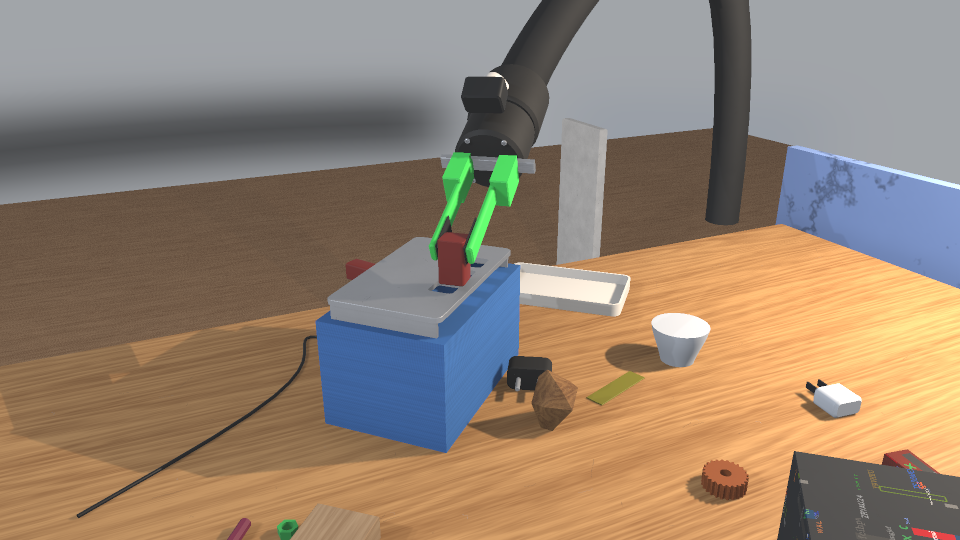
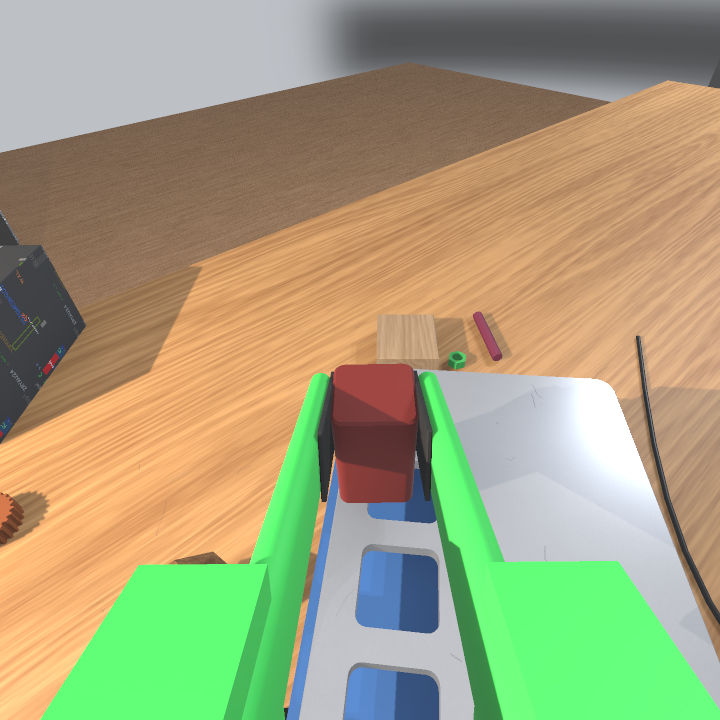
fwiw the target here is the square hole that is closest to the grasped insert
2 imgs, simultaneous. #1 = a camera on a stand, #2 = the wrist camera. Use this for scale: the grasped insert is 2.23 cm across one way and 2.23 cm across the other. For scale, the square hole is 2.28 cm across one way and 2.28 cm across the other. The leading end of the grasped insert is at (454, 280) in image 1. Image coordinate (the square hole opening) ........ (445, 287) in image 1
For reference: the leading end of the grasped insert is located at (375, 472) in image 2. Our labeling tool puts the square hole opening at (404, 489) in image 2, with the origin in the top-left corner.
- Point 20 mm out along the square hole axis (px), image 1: (444, 264)
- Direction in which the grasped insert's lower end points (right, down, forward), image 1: [0.00, 0.93, 0.37]
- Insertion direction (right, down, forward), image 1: [0.00, 0.93, 0.37]
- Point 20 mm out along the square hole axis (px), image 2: (406, 452)
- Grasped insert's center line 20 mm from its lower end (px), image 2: (374, 433)
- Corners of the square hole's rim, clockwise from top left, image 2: (373, 457), (438, 462), (439, 524), (366, 517)
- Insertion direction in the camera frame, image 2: [0.02, 0.73, 0.68]
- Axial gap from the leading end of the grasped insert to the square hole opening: 7.6 mm
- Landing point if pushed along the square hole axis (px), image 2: (376, 485)
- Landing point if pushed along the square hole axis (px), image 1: (455, 288)
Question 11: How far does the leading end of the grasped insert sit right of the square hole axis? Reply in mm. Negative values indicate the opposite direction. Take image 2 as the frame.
-9.3
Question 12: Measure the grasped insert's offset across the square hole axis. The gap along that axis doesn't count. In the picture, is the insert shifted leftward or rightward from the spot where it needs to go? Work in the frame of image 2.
It's shifted leftward.
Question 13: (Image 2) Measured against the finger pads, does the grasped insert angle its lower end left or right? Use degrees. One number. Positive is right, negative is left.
0
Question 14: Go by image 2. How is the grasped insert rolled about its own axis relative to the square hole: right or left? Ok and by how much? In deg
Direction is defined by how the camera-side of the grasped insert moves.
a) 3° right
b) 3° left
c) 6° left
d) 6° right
d
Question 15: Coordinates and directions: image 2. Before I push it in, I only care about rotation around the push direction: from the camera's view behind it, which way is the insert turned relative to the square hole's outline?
Counterclockwise
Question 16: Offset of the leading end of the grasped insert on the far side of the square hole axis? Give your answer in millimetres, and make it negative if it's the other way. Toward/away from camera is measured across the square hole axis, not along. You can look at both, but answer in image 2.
1.0
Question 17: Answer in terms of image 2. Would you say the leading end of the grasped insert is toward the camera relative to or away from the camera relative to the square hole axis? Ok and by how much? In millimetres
1.0 mm away
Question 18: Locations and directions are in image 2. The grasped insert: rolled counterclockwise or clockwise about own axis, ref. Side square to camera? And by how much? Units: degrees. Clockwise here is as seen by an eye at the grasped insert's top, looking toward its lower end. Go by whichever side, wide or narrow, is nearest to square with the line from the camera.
0°
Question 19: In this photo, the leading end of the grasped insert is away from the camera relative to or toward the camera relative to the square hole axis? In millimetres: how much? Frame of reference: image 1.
4.3 mm toward
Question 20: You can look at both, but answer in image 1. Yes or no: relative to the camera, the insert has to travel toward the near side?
No
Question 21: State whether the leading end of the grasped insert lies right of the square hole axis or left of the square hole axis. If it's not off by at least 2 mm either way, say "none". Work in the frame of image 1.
Right
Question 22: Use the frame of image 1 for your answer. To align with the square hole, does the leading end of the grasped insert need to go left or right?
Left
